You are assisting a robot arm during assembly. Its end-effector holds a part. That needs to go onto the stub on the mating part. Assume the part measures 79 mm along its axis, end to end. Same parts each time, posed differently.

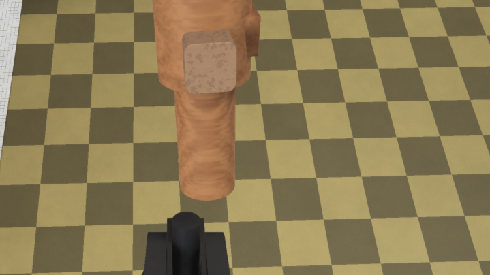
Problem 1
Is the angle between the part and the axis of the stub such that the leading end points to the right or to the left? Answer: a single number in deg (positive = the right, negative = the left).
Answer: 4
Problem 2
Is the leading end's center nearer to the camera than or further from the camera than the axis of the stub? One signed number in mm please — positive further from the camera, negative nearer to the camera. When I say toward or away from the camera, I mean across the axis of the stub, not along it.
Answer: 1.9

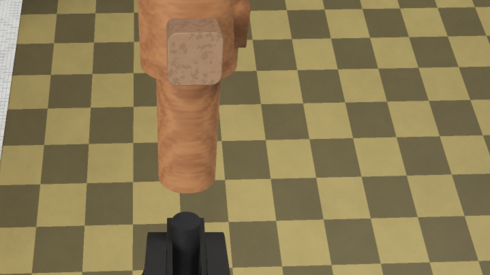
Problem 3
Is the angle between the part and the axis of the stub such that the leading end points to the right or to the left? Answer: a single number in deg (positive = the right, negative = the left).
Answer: 0
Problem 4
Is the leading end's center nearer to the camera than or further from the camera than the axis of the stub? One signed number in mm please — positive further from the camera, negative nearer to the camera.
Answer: 0.0

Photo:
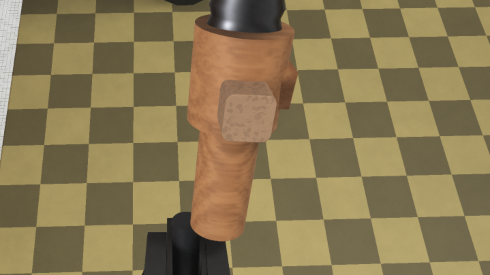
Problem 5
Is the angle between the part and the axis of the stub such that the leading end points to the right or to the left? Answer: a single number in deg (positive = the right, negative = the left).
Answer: -4
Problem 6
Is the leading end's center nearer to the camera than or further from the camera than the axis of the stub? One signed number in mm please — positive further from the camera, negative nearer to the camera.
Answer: -1.9

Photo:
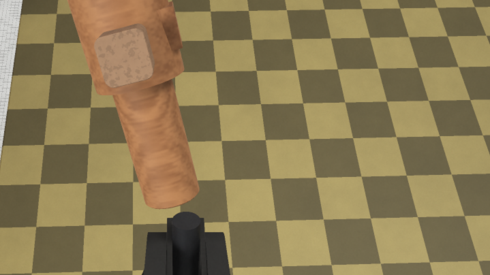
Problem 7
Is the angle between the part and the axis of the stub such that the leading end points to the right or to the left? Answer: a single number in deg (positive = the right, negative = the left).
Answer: 14
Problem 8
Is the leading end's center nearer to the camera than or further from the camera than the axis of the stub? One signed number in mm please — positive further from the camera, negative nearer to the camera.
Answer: -1.6

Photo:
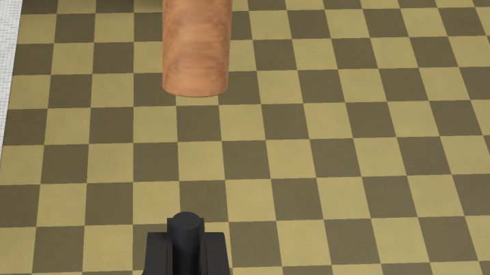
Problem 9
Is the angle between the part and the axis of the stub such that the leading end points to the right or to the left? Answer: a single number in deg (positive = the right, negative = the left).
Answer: 0
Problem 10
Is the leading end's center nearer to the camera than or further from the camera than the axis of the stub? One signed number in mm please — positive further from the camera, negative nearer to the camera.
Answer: -1.2

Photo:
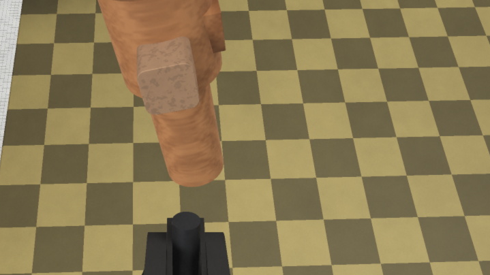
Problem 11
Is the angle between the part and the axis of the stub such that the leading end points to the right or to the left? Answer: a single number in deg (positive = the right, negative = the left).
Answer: 10
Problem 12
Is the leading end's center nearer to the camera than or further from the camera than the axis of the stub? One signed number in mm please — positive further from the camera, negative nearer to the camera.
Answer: 1.7

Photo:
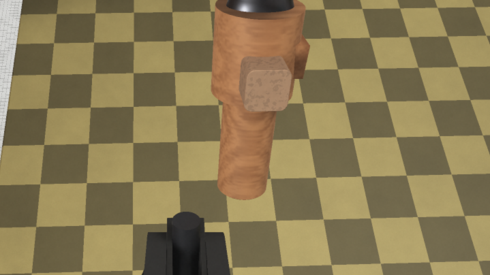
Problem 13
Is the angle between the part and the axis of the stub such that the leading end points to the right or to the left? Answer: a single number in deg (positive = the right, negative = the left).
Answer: 0
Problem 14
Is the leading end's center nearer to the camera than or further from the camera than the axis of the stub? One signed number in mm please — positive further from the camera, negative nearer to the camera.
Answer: 12.7

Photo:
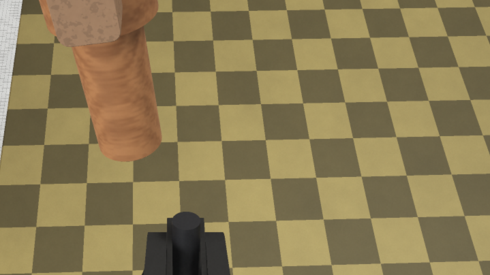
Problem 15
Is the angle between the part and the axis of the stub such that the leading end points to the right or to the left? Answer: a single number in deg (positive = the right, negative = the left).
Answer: 7
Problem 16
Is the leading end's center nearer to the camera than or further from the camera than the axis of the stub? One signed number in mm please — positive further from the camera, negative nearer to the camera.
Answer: -4.4
